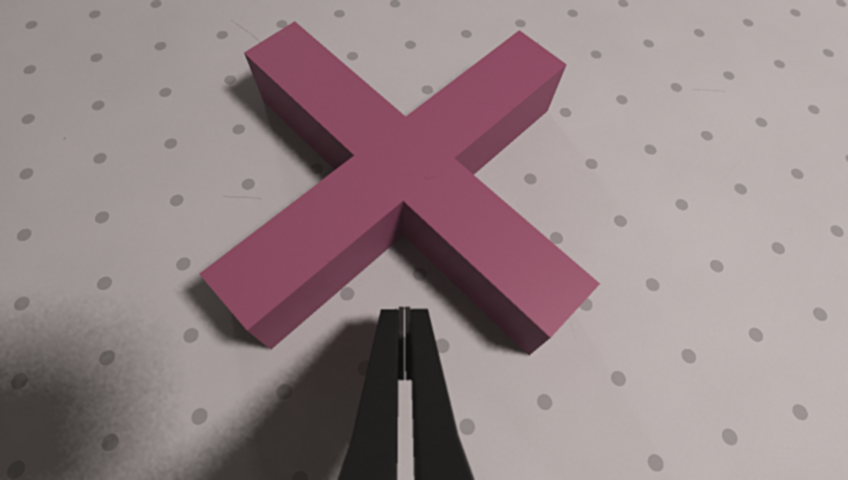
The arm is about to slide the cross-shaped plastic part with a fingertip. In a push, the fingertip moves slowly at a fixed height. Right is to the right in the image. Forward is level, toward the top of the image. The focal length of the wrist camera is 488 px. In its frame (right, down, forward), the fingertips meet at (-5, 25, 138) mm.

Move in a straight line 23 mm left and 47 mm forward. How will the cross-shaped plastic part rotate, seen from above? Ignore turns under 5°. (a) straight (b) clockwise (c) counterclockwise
b
